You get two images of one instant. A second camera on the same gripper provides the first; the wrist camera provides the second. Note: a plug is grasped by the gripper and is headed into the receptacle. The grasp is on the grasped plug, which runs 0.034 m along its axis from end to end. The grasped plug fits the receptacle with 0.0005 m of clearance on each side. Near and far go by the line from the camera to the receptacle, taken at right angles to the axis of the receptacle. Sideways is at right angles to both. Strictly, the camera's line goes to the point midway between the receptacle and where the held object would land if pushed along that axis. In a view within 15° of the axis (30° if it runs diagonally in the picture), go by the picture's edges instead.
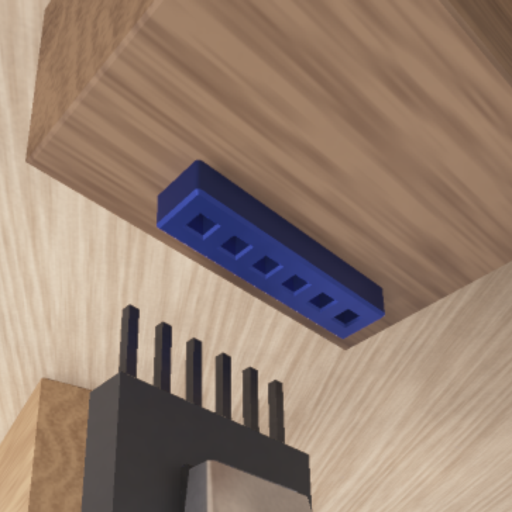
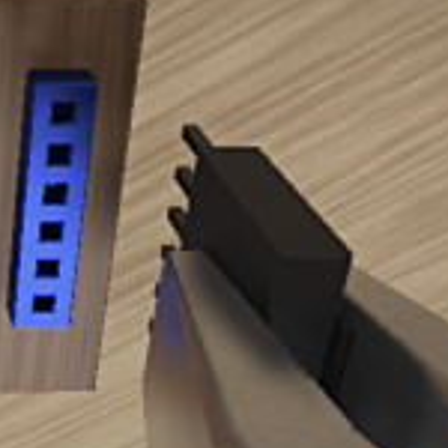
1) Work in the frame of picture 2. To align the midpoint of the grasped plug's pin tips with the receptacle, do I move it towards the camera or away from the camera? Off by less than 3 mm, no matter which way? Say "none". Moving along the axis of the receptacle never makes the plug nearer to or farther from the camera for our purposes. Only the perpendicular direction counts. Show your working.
Picture 2: leading end at (170, 231), receptacle at (53, 213)
Picture 1: leading end at (208, 349), receptacle at (280, 276)
Let g be the gap along the axis, d the offset away from picture 2's camera, and s the offset to the right in picture 2
s ≈ 11.0 mm
In picture 2 it looks 7.1 mm out along the axis: 0.49 g + 0.87 d - 0.07 s = 7.1
In picture 1 it looks 8.5 mm out along the axis: 0.78 g - 0.2 d + 0.6 s = 8.5
Solving: g = 4.2 mm, d = 6.7 mm
=> Towards
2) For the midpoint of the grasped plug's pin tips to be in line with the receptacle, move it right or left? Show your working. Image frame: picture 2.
Leading end at (170, 231), receptacle at (53, 213)
Gap along the axis ≈ 4.2 mm
Pushed straight in, it lands at (160, 215)
Its miss has a component of 95.0 px right
Scale that way ≈ 8.62 px/mm
Offset = 95.0 / 8.62 = 11.0 mm
=> Left
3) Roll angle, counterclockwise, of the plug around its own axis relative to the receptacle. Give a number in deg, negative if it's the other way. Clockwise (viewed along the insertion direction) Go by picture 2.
-1
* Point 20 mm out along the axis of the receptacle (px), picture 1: (286, 420)
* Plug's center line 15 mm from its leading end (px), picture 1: (208, 451)
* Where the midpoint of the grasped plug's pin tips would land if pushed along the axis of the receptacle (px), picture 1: (209, 322)
